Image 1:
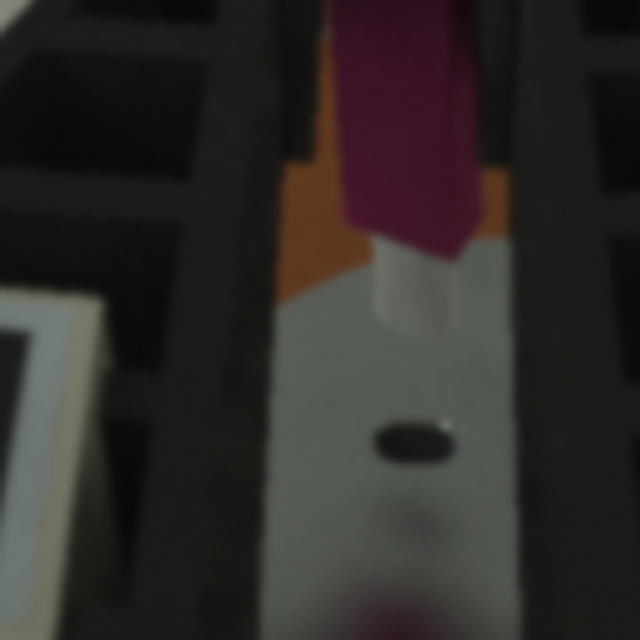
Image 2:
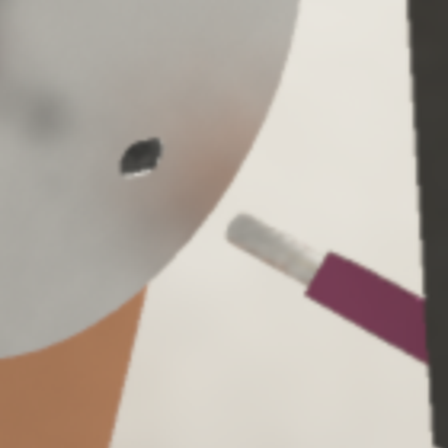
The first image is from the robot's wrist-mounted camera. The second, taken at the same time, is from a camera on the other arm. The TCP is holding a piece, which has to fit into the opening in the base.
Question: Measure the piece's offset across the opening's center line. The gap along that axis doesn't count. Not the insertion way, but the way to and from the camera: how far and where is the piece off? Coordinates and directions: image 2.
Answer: 1 mm too far from the camera
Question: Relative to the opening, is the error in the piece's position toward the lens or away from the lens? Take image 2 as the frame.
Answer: Away from the lens
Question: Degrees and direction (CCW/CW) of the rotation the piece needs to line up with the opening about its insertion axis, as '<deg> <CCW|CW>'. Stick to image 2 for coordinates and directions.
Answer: 26 CCW
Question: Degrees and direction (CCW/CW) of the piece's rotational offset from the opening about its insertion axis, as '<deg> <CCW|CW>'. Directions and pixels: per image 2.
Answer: 26 CW
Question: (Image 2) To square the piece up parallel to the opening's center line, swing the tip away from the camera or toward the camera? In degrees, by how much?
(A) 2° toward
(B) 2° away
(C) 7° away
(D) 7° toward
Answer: B
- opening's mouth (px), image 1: (415, 442)
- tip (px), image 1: (418, 318)
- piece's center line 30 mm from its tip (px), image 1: (406, 53)
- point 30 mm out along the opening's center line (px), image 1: (421, 220)
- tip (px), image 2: (242, 229)
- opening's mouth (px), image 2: (142, 157)
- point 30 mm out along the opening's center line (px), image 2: (350, 275)
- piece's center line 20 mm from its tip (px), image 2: (396, 315)
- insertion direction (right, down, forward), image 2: [-0.59, -0.45, 0.67]
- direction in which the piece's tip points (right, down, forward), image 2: [-0.62, -0.45, 0.64]
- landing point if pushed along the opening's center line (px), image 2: (139, 170)
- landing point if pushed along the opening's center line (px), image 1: (414, 427)
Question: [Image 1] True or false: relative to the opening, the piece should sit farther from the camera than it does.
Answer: False
